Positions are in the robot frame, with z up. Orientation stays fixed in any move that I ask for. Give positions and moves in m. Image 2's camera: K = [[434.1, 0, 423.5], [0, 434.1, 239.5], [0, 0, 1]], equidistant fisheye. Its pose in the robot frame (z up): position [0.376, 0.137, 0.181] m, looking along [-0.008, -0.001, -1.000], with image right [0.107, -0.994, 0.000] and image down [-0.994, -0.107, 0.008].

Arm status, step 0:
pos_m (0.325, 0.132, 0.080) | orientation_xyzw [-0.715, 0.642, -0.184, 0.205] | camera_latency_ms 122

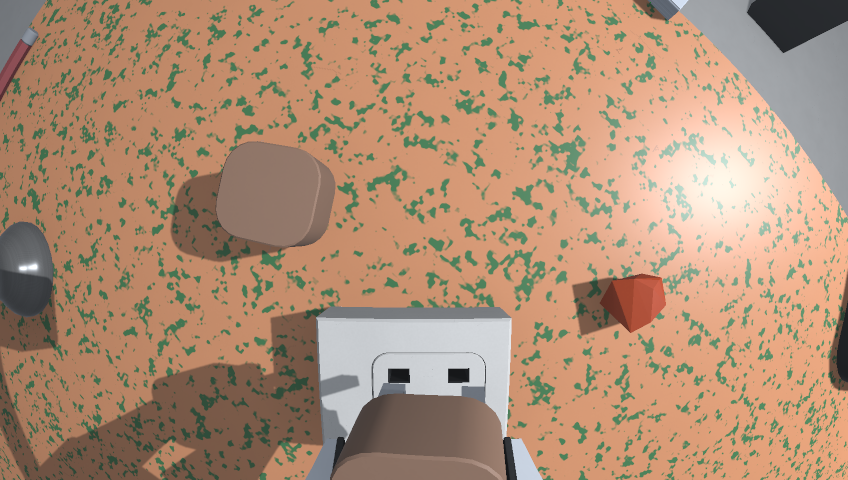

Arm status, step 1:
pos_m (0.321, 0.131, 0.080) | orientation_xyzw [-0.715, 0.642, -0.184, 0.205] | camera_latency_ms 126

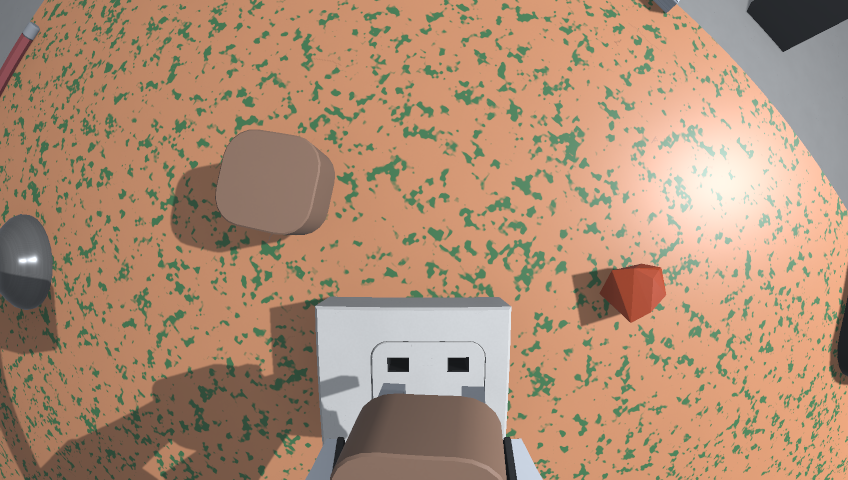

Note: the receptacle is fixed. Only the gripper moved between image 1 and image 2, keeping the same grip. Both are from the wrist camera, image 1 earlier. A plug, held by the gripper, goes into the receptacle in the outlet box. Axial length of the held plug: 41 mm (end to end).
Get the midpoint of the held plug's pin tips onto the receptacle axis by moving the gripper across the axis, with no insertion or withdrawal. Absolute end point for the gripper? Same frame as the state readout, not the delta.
(0.317, 0.132, 0.080)

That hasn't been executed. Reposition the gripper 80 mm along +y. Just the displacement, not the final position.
(0.000, 0.080, 0.000)

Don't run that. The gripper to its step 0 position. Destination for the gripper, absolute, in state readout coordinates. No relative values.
(0.325, 0.132, 0.080)
